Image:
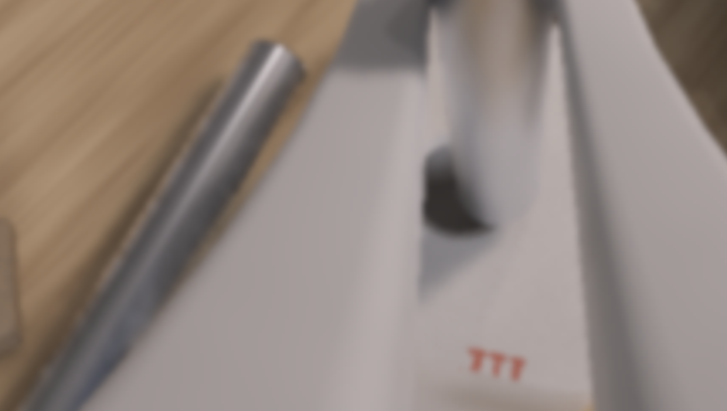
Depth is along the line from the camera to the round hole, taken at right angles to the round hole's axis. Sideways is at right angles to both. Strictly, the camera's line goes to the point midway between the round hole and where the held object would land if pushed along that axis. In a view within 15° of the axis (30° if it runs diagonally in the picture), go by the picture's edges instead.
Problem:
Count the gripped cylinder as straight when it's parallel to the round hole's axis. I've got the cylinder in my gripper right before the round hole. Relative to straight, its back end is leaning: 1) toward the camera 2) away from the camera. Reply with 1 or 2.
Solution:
1
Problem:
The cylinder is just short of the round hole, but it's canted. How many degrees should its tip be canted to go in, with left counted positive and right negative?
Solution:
+6°
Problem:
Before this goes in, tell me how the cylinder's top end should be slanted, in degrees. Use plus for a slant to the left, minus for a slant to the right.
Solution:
-6°
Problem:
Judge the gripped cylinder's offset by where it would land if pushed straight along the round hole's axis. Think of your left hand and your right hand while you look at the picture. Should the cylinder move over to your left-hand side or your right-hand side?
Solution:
It should move over to the left-hand side.
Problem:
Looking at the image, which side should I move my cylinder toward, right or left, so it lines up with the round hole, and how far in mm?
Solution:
Left, 4.3 mm
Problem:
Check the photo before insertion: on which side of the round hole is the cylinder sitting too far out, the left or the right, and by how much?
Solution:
The right, 4.3 mm
